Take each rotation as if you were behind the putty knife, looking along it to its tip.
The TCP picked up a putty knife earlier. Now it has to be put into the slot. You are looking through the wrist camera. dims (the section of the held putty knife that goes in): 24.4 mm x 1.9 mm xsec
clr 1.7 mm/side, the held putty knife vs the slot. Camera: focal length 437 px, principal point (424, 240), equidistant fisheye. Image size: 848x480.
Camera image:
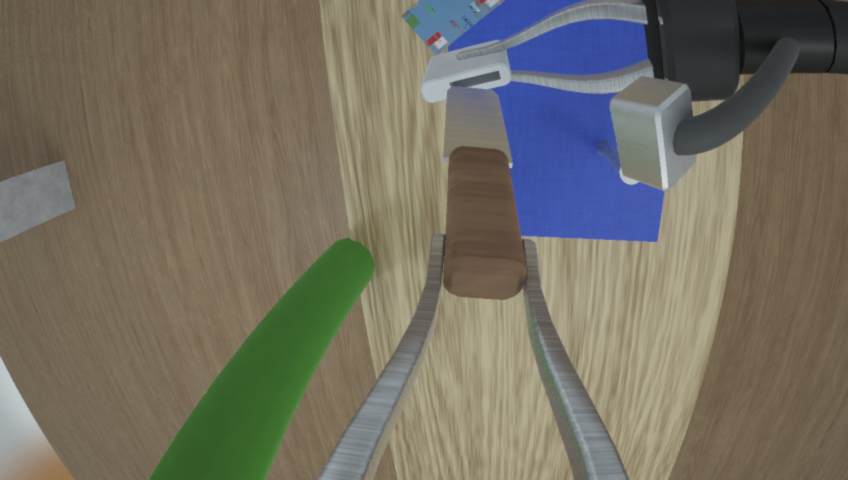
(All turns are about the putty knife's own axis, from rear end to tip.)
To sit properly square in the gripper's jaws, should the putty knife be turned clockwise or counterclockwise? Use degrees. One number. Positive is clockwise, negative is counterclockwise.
-3
